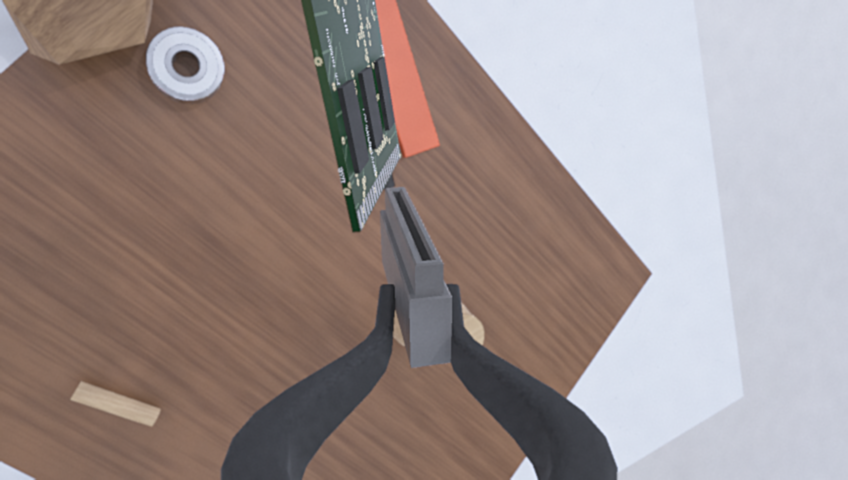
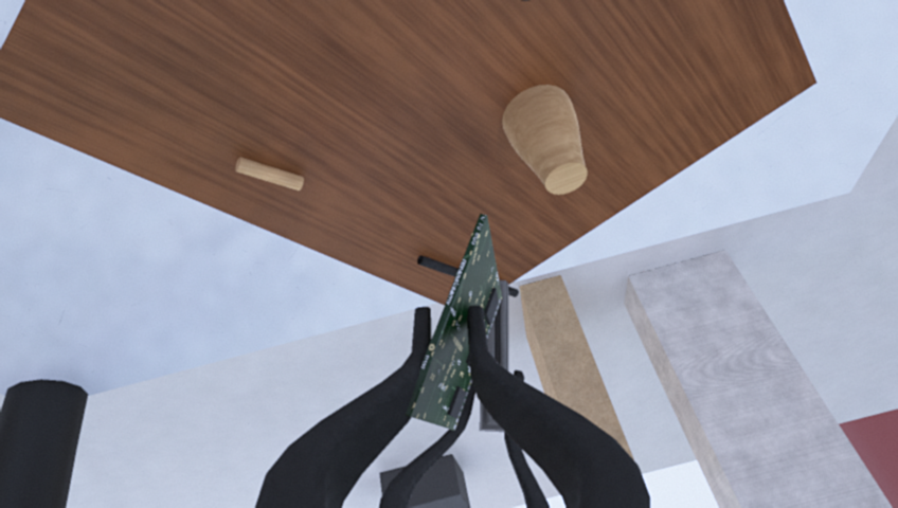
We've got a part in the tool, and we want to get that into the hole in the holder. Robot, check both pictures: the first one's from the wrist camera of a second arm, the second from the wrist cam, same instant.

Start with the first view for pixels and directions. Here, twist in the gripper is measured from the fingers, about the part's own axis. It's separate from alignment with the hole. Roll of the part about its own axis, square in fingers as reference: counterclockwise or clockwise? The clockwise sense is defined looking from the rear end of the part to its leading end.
Clockwise
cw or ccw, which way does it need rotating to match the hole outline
ccw
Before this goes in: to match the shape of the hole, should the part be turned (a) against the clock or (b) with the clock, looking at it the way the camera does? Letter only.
a
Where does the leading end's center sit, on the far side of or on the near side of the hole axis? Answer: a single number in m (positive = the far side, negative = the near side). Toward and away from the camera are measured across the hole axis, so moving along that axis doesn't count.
-0.0067
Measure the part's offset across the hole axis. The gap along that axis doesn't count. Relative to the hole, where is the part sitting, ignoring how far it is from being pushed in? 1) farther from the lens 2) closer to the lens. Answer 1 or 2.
2
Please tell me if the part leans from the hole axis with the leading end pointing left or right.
Right
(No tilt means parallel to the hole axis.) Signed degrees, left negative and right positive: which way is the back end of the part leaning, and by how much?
-8°
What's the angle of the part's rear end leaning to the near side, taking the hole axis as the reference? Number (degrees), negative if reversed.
+1
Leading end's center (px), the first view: [380, 188]
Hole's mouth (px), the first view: [409, 218]
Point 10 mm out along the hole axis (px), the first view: [408, 178]
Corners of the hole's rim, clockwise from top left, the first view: [392, 189], [399, 188], [432, 258], [422, 259]
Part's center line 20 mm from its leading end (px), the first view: [363, 95]
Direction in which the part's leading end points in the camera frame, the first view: [0.14, 0.89, 0.44]
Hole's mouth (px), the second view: [497, 348]
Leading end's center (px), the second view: [476, 360]
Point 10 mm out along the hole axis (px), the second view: [499, 342]
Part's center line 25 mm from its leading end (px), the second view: [468, 345]
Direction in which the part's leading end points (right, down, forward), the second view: [0.14, 0.34, 0.93]
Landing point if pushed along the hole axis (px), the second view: [475, 365]
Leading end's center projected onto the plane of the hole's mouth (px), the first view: [382, 230]
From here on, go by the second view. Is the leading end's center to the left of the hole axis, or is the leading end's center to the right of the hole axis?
Left
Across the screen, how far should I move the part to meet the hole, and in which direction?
7.2 mm to the right
